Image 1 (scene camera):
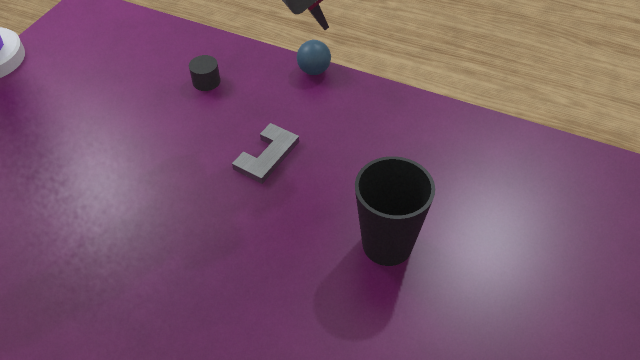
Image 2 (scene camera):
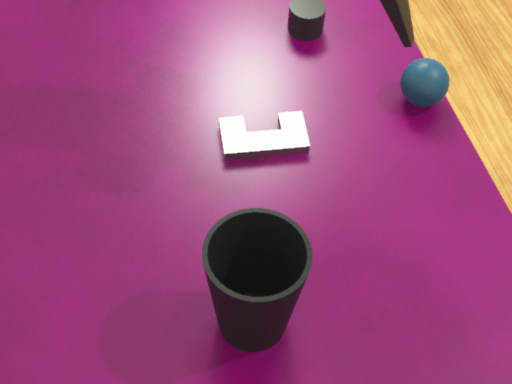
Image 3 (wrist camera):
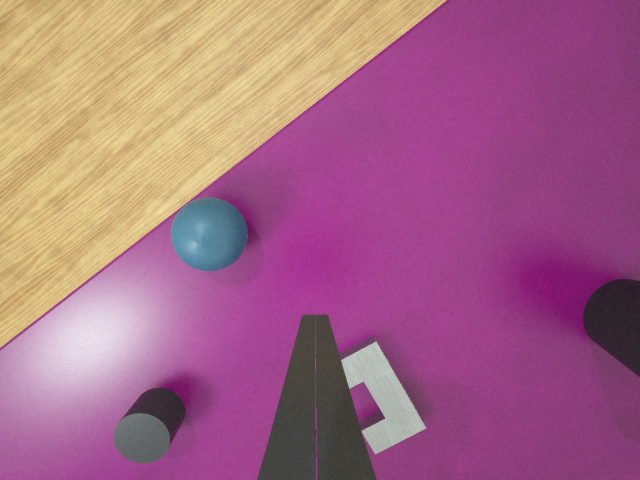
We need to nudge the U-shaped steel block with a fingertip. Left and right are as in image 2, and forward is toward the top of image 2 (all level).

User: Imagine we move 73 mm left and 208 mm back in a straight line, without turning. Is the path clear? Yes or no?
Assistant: Yes
